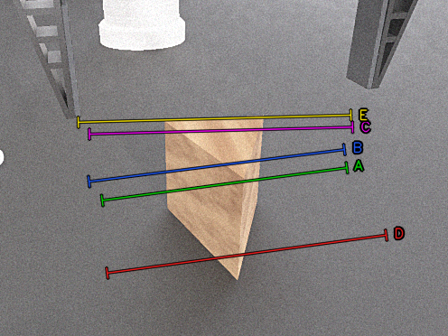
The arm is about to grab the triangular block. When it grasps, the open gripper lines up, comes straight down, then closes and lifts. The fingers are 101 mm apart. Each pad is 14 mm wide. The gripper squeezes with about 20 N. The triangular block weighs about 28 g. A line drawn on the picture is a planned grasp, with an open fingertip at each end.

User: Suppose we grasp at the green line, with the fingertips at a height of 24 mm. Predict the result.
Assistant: It's held firmly, and lifts cleanly.
